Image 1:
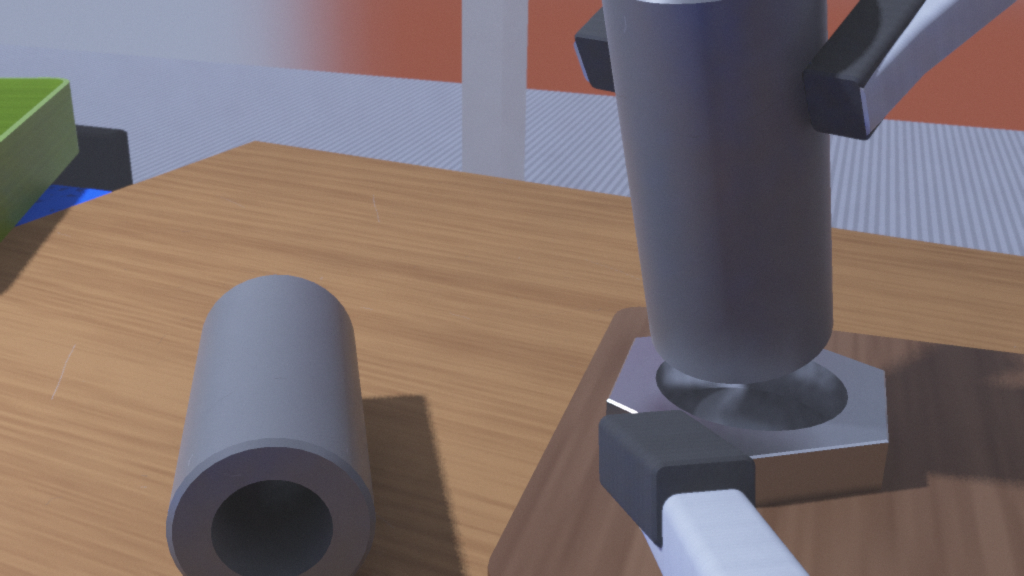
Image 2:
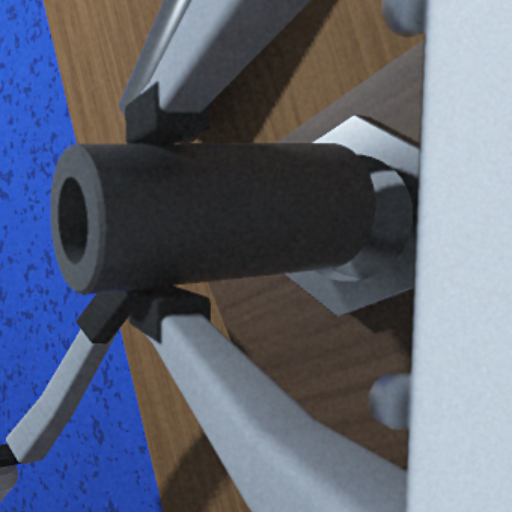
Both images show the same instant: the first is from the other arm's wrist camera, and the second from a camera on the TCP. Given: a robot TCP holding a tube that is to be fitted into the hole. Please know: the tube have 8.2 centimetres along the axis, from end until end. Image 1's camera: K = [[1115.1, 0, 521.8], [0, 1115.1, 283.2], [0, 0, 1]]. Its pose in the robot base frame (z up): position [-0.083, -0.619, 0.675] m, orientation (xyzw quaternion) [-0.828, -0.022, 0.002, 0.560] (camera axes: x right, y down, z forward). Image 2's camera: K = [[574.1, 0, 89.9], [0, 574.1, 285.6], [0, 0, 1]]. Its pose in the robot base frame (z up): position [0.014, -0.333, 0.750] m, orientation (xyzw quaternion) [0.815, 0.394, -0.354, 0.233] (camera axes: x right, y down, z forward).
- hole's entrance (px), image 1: (750,384)
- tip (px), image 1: (739,322)
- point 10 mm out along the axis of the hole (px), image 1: (755,341)
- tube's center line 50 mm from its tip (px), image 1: (722,115)
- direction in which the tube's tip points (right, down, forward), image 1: [0.18, 0.79, 0.59]
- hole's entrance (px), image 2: (345,218)
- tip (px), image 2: (323,206)
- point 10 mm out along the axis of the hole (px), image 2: (329,219)
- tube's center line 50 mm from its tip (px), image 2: (181,214)
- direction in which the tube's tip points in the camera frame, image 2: [0.93, -0.09, 0.36]
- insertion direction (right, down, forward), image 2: [0.76, -0.10, 0.64]
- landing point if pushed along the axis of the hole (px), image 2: (344,206)
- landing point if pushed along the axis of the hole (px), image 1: (734,378)

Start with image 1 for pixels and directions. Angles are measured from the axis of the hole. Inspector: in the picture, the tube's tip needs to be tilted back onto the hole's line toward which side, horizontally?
Left

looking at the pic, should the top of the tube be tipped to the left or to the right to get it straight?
right

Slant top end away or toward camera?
away

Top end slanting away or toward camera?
toward

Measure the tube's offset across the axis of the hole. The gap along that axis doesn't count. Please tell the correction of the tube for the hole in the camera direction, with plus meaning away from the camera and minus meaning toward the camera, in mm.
-1.6 mm

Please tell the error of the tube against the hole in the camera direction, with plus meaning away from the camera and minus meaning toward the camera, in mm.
+1.6 mm
